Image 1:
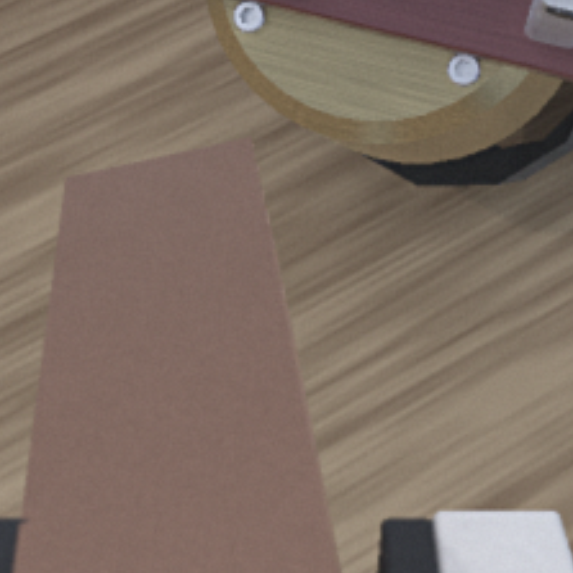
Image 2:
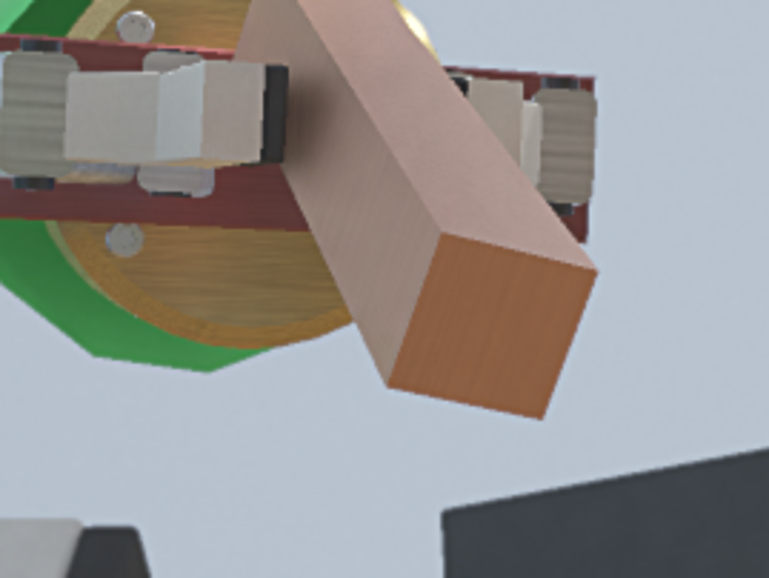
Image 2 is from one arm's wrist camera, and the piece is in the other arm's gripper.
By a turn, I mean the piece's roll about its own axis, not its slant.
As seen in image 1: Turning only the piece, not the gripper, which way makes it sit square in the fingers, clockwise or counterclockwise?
clockwise
